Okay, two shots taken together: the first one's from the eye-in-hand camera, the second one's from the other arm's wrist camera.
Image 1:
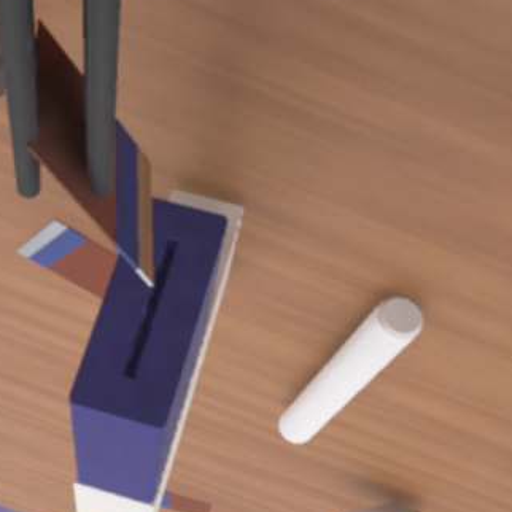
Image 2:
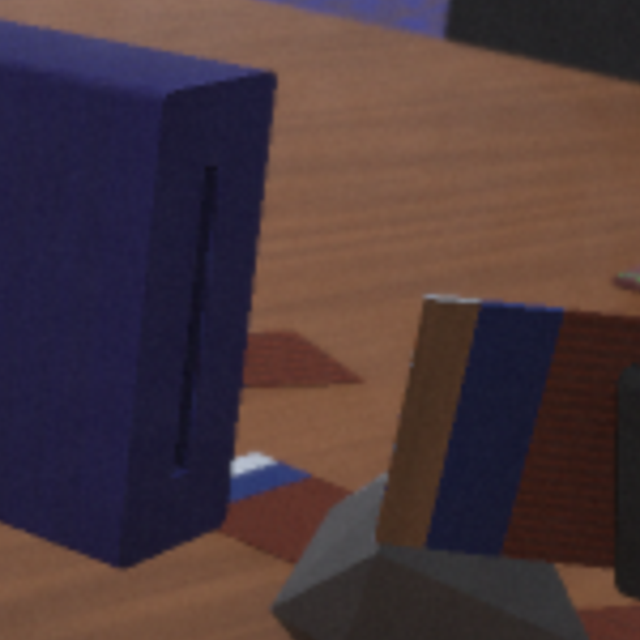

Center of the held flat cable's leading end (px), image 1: (150, 220)
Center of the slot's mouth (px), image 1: (151, 305)
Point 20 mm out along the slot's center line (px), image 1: (157, 240)
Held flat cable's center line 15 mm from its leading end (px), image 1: (95, 154)
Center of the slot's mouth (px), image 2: (197, 324)
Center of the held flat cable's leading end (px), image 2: (398, 424)
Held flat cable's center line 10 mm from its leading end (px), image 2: (530, 438)
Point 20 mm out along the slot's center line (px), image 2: (414, 386)
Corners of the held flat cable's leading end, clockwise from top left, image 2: (423, 299), (423, 304), (375, 538), (374, 533)
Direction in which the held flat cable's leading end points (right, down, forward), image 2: [-0.98, -0.11, 0.17]
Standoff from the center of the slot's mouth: 18.0 mm
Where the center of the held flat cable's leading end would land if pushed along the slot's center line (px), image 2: (206, 366)
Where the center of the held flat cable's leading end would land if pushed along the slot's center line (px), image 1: (146, 280)

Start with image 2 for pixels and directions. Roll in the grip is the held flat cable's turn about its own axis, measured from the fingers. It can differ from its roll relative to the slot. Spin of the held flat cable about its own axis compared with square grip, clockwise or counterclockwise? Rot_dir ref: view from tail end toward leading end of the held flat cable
Clockwise

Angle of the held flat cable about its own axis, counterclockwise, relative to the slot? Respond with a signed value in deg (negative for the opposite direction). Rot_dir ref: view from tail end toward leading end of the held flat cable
20

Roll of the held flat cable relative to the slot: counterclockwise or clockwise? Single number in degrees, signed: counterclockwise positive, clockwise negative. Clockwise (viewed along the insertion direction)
20

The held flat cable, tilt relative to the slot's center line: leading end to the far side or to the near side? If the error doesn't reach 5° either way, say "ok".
Near side

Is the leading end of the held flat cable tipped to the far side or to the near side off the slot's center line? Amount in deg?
32° to the near side

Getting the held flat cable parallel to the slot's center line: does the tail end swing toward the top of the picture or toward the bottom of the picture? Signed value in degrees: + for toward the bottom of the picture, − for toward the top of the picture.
11

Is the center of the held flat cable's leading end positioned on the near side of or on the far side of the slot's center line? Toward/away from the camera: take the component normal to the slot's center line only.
Far side

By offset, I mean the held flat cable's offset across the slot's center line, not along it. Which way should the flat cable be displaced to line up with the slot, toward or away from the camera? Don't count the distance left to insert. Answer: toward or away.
toward

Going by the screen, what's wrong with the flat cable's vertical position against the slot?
It's low

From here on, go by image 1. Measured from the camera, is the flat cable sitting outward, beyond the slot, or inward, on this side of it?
Outward

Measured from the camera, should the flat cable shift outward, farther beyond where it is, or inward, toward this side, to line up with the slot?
Inward

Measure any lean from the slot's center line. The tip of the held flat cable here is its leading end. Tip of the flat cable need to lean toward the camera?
No
